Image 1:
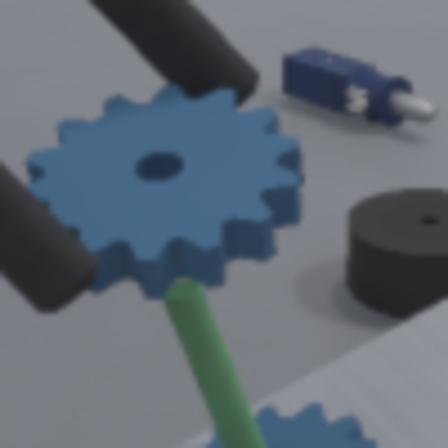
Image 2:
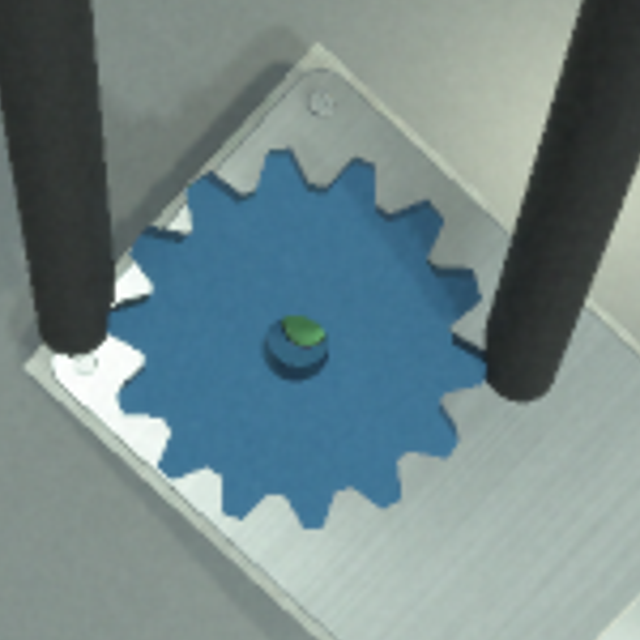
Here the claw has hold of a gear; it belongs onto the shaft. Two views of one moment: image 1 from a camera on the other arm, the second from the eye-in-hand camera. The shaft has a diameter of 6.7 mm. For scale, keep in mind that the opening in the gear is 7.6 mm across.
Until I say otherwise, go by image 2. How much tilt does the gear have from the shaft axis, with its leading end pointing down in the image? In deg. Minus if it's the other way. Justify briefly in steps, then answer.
Leading end at (299, 334)
10 mm back along its center line: (294, 353)
If it were straight, that would be at (298, 331)
The difference has a component of 21.7 px down in the image
At about 9.07 px/mm, that's 21.7 / 9.07 = 2.4 mm
Its back end leans asin(2.4 / 10) = 14° that way, so its leading end points up in the image
Final answer: -14
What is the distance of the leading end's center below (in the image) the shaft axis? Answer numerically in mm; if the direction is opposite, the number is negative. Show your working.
Leading end at (299, 334), shaft at (305, 308)
Gap along the axis ≈ 16.6 mm
Pushed straight on, it lands at (299, 339)
Its miss has a component of 31.0 px down in the image
Scale that way ≈ 7.92 px/mm
Offset = 31.0 / 7.92 = 3.9 mm
Final answer: 3.9
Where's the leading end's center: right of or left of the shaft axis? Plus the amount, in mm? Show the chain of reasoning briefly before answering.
Leading end at (299, 334), shaft at (305, 308)
Gap along the axis ≈ 16.6 mm
Pushed straight on, it lands at (299, 339)
Its miss has a component of 5.9 px left
Scale that way ≈ 7.88 px/mm
Offset = 5.9 / 7.88 = 0.7 mm
Final answer: Left, 0.7 mm
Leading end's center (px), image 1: (165, 206)
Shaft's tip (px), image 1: (180, 289)
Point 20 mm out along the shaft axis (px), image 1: (138, 186)
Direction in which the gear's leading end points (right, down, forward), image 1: [0.13, 0.67, 0.73]
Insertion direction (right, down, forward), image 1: [0.33, 0.73, 0.60]
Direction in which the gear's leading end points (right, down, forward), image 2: [0.07, -0.31, 0.95]
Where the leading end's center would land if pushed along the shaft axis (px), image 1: (200, 292)
